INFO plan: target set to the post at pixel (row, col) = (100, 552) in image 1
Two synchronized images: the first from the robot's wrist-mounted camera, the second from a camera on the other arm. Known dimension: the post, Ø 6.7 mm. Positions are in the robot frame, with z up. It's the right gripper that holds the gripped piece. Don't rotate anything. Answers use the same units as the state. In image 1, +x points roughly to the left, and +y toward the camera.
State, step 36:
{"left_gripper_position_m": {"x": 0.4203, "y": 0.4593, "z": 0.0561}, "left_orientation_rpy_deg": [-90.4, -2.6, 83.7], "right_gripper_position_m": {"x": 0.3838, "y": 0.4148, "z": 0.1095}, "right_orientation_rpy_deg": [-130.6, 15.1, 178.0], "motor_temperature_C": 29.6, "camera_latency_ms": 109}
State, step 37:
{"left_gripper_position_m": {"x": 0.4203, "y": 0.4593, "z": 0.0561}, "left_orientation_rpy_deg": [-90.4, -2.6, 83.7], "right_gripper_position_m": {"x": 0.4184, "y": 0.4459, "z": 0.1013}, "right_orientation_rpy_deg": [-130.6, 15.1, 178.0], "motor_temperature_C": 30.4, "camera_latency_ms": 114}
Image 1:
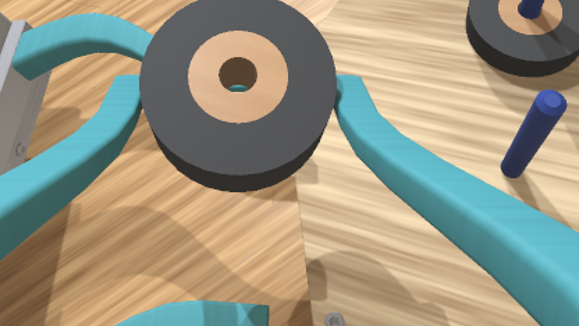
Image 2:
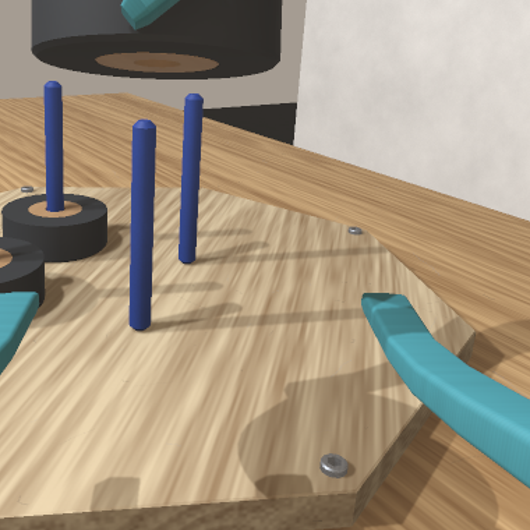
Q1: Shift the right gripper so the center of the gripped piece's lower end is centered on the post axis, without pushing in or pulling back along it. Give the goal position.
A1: {"x": 0.3465, "y": 0.4463, "z": 0.1013}
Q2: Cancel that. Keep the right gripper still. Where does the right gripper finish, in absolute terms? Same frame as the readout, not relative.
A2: {"x": 0.4184, "y": 0.4459, "z": 0.1013}
